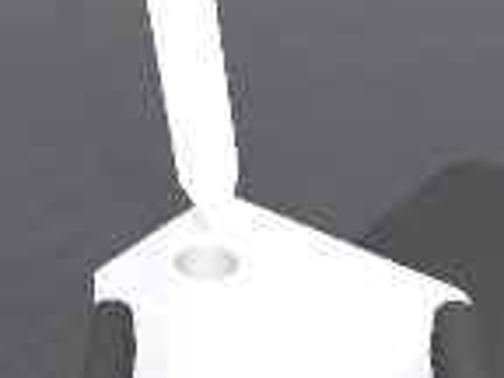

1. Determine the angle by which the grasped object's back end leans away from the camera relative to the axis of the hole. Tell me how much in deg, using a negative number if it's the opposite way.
1

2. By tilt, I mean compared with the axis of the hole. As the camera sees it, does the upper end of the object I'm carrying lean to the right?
No

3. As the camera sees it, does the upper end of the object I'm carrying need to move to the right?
Yes

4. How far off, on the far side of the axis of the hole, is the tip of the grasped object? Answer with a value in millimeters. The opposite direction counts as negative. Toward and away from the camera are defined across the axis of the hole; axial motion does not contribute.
-1.1

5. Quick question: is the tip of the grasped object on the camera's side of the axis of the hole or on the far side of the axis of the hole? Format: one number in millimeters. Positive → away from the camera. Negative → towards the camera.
-1.1
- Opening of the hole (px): [206, 262]
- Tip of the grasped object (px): [216, 221]
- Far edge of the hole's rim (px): [206, 244]
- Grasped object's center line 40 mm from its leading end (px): [183, 16]
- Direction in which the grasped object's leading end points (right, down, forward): [0.13, 0.81, 0.57]
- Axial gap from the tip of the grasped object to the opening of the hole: 9.7 mm
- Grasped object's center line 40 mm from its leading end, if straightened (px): [220, 16]
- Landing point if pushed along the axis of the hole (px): [215, 265]
